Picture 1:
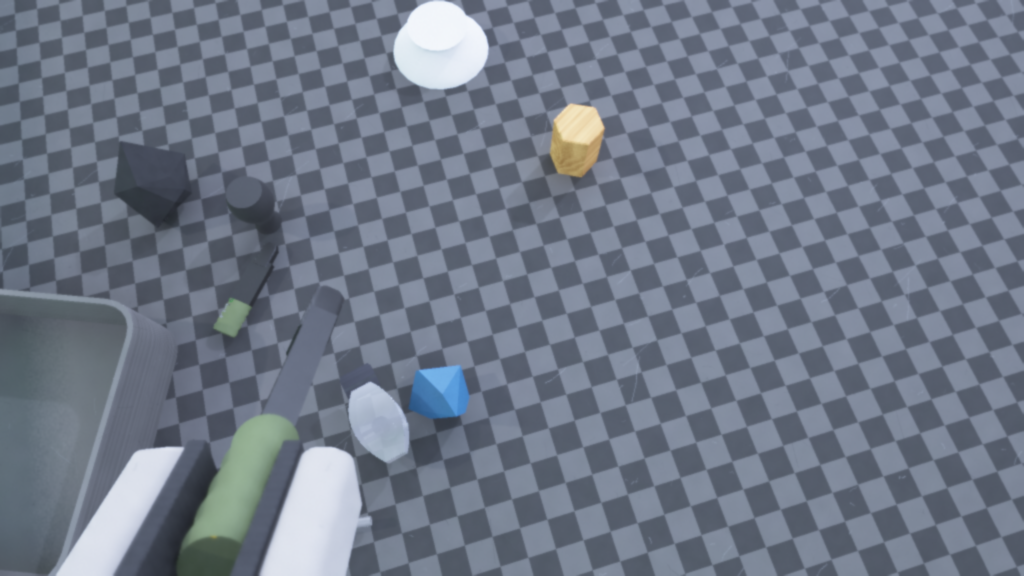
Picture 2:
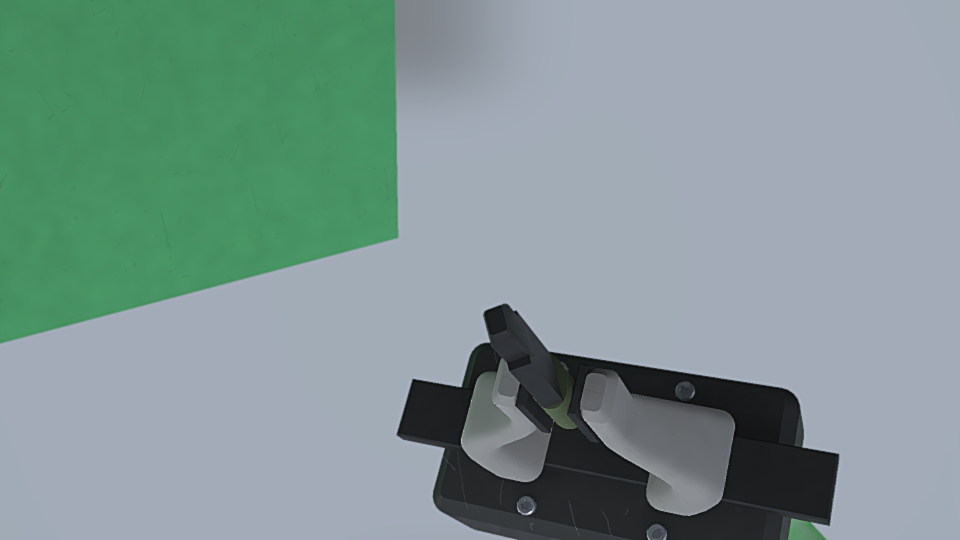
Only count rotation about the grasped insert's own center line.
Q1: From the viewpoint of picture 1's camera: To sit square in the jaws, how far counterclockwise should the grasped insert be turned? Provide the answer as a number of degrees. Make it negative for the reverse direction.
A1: 29

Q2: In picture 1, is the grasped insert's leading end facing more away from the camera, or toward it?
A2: Away
